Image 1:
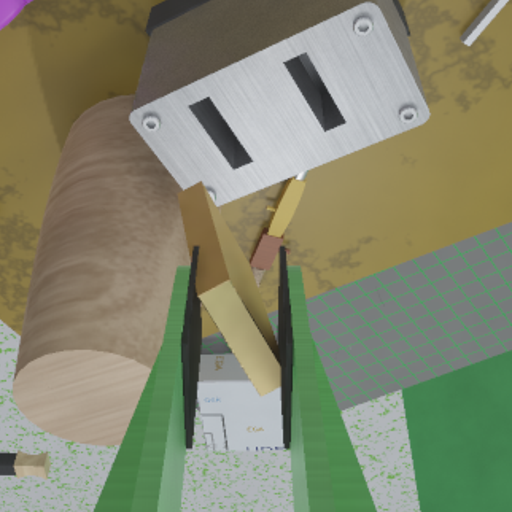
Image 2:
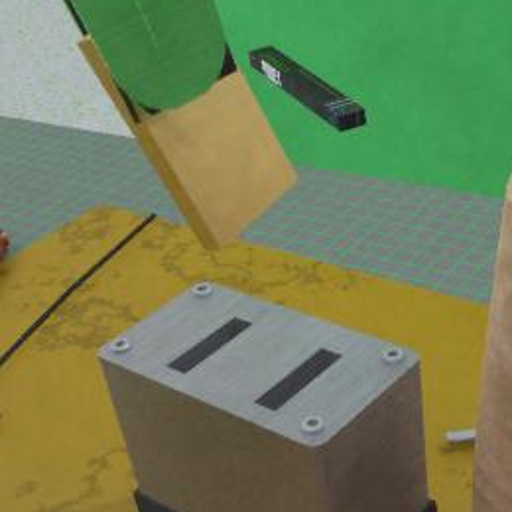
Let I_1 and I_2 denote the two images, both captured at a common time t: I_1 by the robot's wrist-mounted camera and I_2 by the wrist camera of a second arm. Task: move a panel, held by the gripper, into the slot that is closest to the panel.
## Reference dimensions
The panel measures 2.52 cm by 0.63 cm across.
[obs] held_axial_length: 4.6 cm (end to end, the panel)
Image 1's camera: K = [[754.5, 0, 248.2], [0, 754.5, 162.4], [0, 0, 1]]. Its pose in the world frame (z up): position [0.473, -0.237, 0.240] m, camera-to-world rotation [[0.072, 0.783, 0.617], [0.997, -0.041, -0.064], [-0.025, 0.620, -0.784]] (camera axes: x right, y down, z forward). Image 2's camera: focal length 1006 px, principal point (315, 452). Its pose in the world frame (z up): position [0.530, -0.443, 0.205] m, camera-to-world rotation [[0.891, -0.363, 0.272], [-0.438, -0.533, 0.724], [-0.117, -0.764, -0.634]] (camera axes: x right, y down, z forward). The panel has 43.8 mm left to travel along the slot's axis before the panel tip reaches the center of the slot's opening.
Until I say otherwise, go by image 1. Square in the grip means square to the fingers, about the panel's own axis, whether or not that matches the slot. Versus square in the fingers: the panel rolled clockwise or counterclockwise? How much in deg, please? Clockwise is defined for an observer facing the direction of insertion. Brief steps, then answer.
Across its leading end, its midline runs from (202, 235) to (226, 223)
Square in the fingers, that would run from (201, 230) to (227, 228)
So it's rolled about 26° counterclockwise
=> Counterclockwise, 26°
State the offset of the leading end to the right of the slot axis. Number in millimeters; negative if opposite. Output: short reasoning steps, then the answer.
Leading end at (214, 229), slot at (221, 134)
Gap along the axis ≈ 43.8 mm
Pushed straight in, it lands at (223, 122)
Its miss has a component of 1.1 px right
Scale that way ≈ 3.53 px/mm
Offset = 1.1 / 3.53 = 0.3 mm
=> 0.3
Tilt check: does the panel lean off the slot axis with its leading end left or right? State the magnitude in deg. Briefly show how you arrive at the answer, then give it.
Leading end at (214, 229)
30 mm back along its center line: (232, 294)
If it were straight, that would be at (205, 330)
The difference has a component of 23.5 px right
At about 4.95 px/mm, that's 23.5 / 4.95 = 4.7 mm
Its tail end leans asin(4.7 / 30) = 9° that way, so its leading end points left
=> Left, 9°
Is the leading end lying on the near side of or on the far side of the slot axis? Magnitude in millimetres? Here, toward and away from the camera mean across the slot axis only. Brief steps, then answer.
Image 1: leading end at (214, 229), slot at (221, 134)
Image 2: leading end at (252, 215), slot at (299, 378)
Let g be the gap along the axis, d the offset away from image 1's camera, and s the offset to the right in image 1
s ≈ 0.3 mm
In image 1 it looks 22.4 mm out along the axis: 0.59 g + 0.81 d = 22.4
In image 2 it looks 35.5 mm out along the axis: 0.82 g + 0.11 d + 0.56 s = 35.5
Solving: g = 43.6 mm, d = -4.1 mm
=> Near side, 4.1 mm
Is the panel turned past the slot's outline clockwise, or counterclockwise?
clockwise
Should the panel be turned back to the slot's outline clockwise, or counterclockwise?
counterclockwise
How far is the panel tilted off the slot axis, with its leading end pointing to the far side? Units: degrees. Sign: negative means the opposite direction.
19
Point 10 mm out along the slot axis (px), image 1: (219, 156)
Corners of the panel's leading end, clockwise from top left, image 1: (177, 193), (201, 180), (249, 264), (226, 276)
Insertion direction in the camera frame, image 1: [0.02, -0.62, 0.78]
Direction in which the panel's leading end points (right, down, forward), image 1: [-0.16, -0.35, 0.92]
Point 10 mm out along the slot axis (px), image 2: (293, 343)
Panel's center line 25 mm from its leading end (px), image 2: (191, 108)
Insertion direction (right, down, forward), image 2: [0.12, 0.76, 0.63]
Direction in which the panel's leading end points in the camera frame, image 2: [0.46, 0.72, 0.52]
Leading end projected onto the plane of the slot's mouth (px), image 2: (281, 382)
